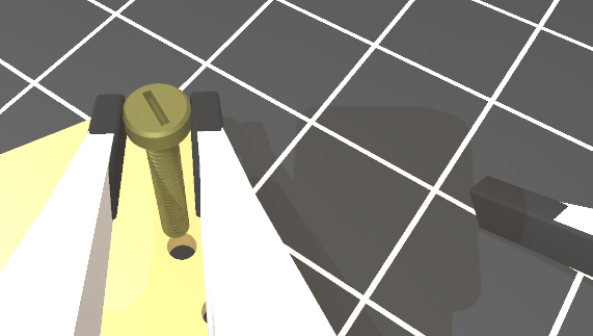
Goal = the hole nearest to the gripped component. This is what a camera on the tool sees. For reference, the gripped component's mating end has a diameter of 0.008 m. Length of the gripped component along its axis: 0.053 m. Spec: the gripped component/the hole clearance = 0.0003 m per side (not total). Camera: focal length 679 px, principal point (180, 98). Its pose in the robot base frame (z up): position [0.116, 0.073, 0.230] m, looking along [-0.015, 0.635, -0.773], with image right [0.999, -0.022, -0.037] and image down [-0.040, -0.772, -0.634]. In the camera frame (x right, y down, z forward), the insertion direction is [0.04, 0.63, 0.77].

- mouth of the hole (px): (181, 246)
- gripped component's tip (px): (175, 226)
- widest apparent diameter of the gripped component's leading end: 27 px
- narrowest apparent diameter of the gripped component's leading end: 24 px
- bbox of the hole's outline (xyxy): [167, 232, 196, 259]
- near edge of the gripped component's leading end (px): (176, 238)
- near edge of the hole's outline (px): (183, 259)
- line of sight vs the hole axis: 27°
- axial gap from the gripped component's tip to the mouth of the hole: 9 mm
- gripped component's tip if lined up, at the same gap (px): (180, 230)
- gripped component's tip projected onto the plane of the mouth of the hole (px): (177, 241)
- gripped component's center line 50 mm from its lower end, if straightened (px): (166, 115)
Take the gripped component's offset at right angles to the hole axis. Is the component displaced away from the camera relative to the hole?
Yes
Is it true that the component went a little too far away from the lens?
Yes
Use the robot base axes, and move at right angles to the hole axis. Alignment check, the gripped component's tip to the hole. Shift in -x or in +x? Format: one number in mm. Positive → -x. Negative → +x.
-1
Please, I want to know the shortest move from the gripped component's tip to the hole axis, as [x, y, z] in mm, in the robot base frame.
[1.4, -1.5, 0.0]
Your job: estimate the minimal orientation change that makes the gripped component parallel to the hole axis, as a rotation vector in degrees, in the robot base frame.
[0, 2, 0]
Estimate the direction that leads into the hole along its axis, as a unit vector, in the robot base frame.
[0.00, 0.00, -1.00]
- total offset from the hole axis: 2 mm
